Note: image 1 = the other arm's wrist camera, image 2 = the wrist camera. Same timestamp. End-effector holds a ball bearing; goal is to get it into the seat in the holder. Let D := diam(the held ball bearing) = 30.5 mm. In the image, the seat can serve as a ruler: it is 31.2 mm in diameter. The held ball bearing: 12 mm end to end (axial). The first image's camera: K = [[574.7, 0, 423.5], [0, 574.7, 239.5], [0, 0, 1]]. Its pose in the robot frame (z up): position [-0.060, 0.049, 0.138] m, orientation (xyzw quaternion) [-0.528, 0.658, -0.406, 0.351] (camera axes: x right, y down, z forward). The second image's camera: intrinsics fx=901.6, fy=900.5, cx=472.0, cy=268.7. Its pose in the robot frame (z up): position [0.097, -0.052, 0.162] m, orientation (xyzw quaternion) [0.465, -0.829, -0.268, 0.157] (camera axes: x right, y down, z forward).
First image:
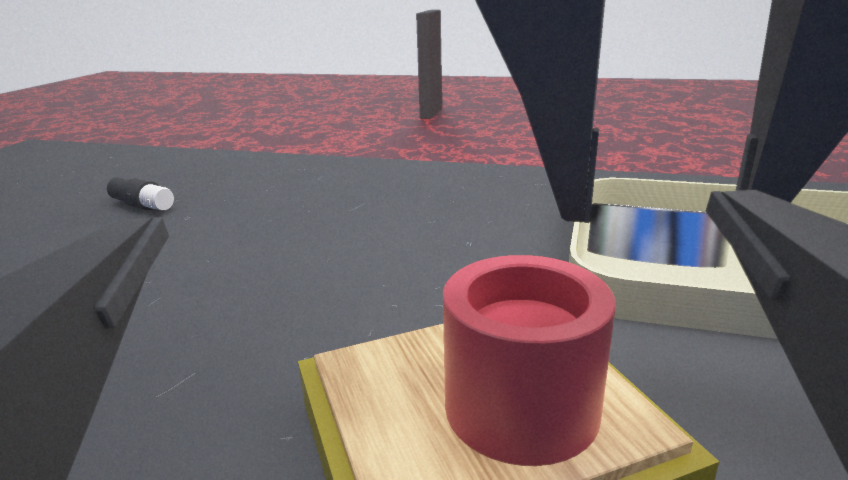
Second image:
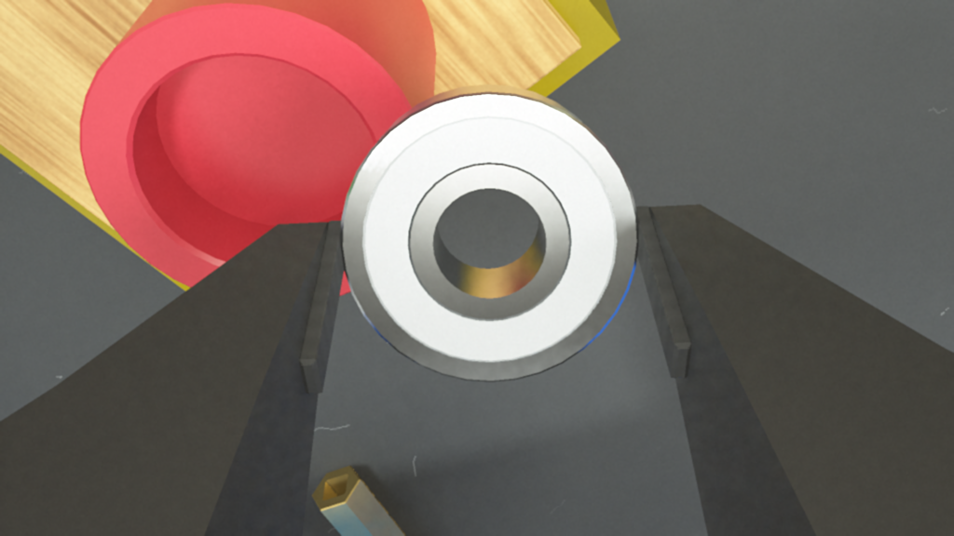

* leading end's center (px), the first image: (653, 257)
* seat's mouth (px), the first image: (527, 292)
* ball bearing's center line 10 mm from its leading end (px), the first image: (658, 215)
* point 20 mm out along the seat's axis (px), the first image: (530, 221)
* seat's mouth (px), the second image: (257, 173)
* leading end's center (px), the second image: (487, 220)
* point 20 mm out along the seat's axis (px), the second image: (223, 265)
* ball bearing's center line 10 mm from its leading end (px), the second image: (489, 240)
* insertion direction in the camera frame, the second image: [-0.01, -0.59, 0.81]
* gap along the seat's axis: 13.5 mm
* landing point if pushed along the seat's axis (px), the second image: (485, 161)
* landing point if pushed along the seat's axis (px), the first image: (646, 306)
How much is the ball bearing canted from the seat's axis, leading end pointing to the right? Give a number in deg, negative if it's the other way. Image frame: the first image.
-0.4
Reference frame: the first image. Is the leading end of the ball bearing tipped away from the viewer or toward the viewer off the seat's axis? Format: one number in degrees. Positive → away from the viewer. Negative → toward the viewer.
-20.9
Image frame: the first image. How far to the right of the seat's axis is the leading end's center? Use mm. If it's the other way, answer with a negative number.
29.1
